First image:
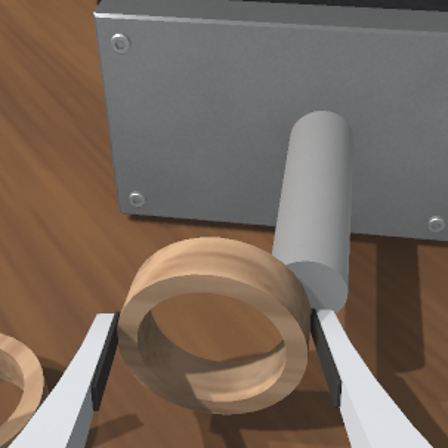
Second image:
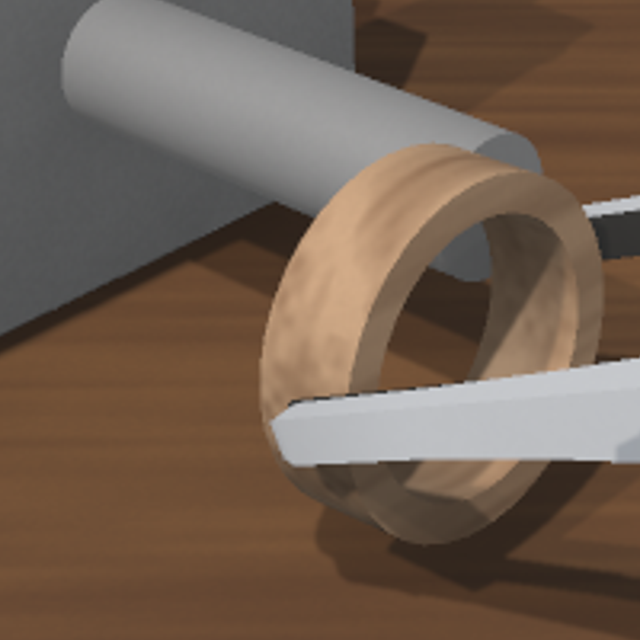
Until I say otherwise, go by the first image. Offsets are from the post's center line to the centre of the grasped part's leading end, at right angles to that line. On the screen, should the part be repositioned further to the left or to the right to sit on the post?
It should be repositioned further to the right.
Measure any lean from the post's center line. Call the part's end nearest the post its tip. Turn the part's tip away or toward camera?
toward
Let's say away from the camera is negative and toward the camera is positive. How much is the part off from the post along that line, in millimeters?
-6 mm
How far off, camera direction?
6 mm too far from the camera.
